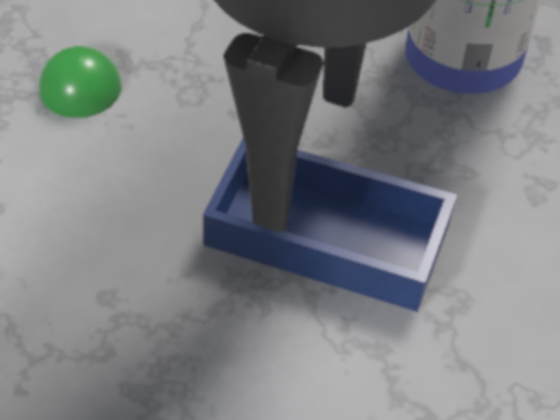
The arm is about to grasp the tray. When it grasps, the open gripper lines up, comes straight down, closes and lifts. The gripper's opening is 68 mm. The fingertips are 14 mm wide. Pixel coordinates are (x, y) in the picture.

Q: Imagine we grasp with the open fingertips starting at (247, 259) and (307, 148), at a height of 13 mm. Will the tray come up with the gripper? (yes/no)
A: yes
